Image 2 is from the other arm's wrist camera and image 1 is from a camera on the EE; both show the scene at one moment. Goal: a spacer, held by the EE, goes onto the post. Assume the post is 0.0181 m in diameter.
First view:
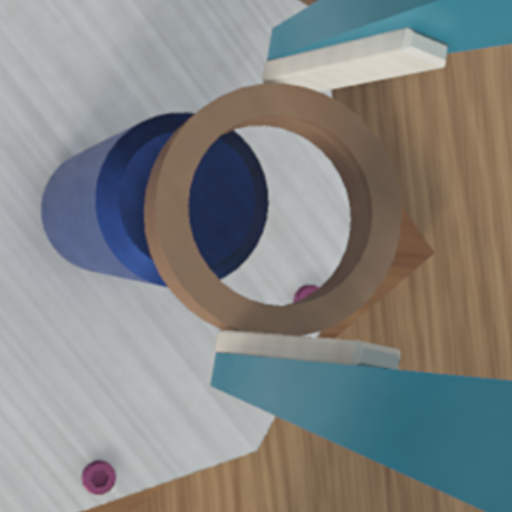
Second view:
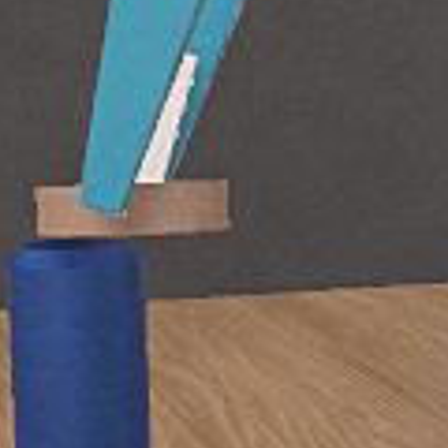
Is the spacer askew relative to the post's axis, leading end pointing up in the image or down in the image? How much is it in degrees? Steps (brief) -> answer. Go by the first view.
Leading end at (264, 216)
10 mm back along its center line: (293, 205)
If it were straight, that would be at (293, 214)
The difference has a component of 9.5 px up in the image
At about 10.66 px/mm, that's 9.5 / 10.66 = 0.9 mm
Its back end leans asin(0.9 / 10) = 5° that way, so its leading end points down in the image
So: Down, 5 deg
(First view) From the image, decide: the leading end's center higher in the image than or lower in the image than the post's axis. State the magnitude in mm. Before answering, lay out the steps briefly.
Leading end at (264, 216), post at (188, 199)
Gap along the axis ≈ 1.2 mm
Pushed straight on, it lands at (261, 216)
Its miss has a component of 15.9 px down in the image
Scale that way ≈ 9.84 px/mm
Offset = 15.9 / 9.84 = 1.6 mm
So: Lower, 1.6 mm
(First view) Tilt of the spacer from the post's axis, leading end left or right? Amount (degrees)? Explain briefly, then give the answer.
Leading end at (264, 216)
10 mm back along its center line: (293, 205)
If it were straight, that would be at (293, 214)
The difference has a component of 0.2 px left
At about 10.18 px/mm, that's 0.2 / 10.18 = 0.0 mm
Its back end leans asin(0.0 / 10) = 0° that way
So: 0 deg
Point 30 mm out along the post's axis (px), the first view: (271, 189)
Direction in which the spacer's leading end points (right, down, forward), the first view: [-0.31, 0.08, 0.95]
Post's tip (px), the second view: (75, 243)
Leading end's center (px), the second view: (133, 233)
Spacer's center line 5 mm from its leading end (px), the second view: (132, 195)
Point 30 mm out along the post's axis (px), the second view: (65, 12)
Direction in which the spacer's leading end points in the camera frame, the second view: [0.04, 1.00, 0.02]
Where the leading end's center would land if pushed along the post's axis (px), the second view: (134, 242)
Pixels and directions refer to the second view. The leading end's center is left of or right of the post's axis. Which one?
Right
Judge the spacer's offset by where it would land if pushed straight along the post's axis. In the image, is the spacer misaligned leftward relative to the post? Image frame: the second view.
No
